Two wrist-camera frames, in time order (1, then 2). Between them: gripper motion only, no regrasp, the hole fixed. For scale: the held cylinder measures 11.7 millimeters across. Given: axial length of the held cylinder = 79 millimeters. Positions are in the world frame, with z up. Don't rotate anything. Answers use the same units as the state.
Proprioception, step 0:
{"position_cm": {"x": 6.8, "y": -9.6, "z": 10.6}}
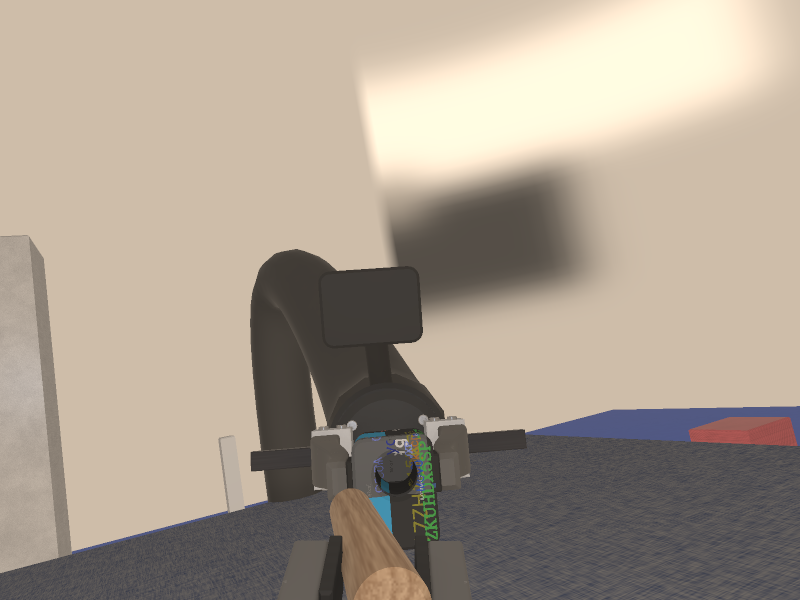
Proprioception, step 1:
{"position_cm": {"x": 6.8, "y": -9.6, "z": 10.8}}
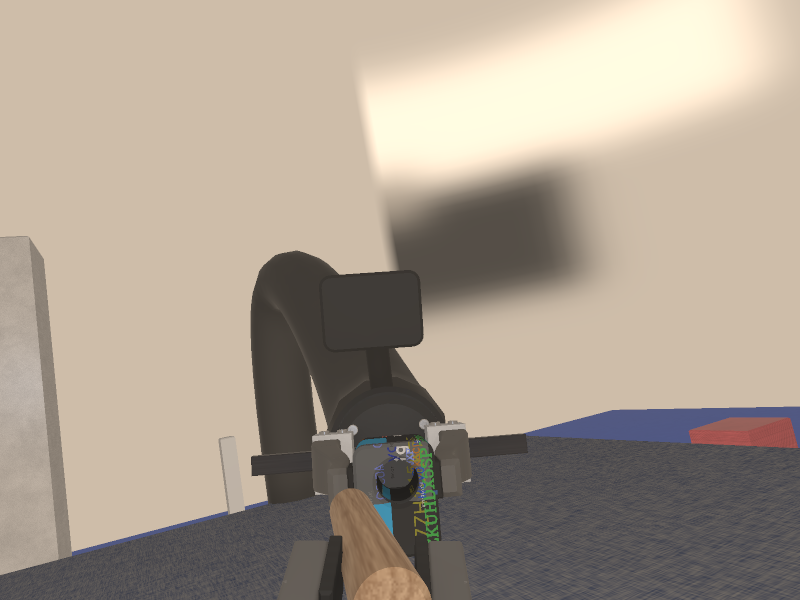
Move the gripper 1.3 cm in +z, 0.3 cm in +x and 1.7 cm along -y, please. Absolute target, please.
{"x": 7.1, "y": -11.3, "z": 12.1}

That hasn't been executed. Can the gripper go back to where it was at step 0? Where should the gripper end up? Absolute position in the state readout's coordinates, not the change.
{"x": 6.8, "y": -9.6, "z": 10.6}
